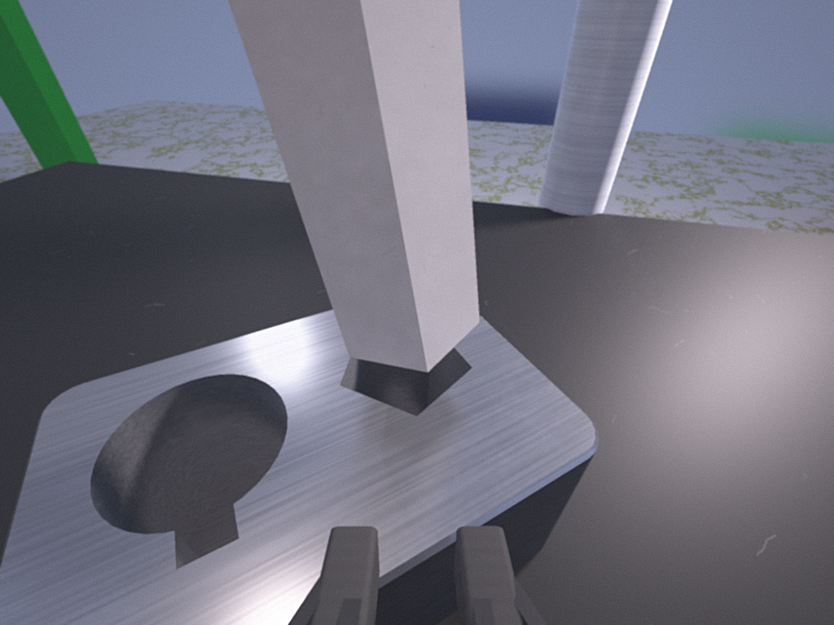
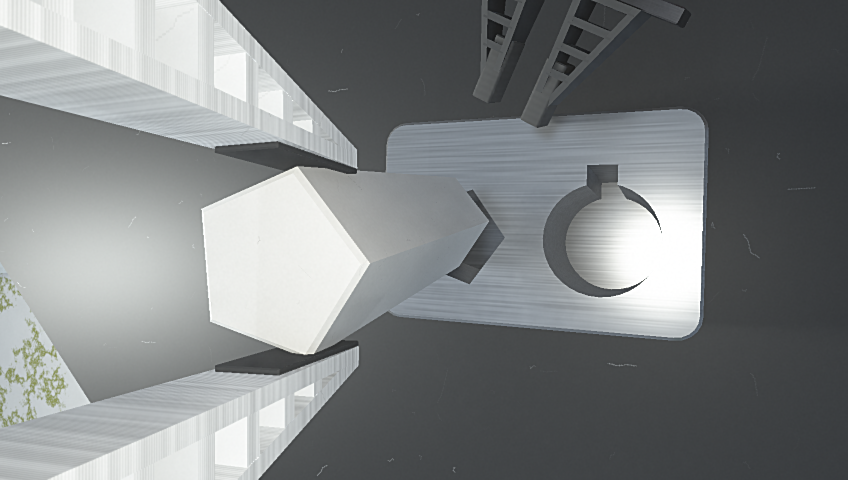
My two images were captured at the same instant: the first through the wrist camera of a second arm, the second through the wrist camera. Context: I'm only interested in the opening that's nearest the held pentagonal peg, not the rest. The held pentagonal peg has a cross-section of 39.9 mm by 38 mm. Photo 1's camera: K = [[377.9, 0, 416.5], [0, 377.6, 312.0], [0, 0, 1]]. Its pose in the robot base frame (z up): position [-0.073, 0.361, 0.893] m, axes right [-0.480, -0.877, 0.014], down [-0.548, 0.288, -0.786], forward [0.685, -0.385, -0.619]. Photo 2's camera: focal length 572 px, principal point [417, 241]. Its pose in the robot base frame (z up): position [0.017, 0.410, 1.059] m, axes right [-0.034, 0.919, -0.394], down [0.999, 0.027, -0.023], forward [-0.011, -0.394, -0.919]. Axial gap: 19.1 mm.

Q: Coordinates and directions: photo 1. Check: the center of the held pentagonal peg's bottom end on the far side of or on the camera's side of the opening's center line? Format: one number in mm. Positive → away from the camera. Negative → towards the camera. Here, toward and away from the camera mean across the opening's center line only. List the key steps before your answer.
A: Photo 1: tip at [411, 329], opening at [404, 360]
Photo 2: tip at [443, 222], opening at [456, 236]
Let g be the gap along the axis, d the offset away from photo 1's camera, and s the offset to the right in photo 1
s ≈ 2.4 mm
In photo 1 it looks 9.6 mm out along the axis: 0.7 g + 0.71 d - 0.01 s = 9.6
In photo 2 it looks -5.8 mm across the axis (down is positive): 0.92 d - 0.4 s = -5.8
Solving: g = 19.1 mm, d = -5.3 mm
Final answer: -5.3
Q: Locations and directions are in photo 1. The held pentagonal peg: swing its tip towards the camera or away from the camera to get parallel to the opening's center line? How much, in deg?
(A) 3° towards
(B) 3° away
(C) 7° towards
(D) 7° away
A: B
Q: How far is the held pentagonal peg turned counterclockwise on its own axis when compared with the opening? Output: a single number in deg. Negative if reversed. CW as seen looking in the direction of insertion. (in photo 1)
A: 3
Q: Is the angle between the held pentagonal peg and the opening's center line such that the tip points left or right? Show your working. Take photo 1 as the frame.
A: Tip at [411, 329]
50 mm back along its center line: [378, 164]
If it were straight, that would be at [412, 164]
The difference has a component of 34.1 px left
At about 4.31 px/mm, that's 34.1 / 4.31 = 7.9 mm
Its tail end leans asin(7.9 / 50) = 9° that way, so its tip points right
Final answer: right
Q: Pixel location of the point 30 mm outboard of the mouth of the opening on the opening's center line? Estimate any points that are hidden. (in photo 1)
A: [403, 291]
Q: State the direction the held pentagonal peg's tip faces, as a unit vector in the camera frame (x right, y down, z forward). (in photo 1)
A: [0.15, 0.80, 0.58]
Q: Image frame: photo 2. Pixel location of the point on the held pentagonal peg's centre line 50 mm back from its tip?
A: [411, 230]
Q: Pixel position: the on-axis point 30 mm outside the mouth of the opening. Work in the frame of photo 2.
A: [433, 234]
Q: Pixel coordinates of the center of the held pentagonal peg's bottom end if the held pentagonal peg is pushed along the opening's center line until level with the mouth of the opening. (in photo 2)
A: [457, 224]
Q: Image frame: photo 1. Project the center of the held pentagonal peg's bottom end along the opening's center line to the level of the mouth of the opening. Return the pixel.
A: [411, 371]
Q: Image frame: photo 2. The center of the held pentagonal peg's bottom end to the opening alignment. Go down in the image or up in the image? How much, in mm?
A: down, 5.8 mm
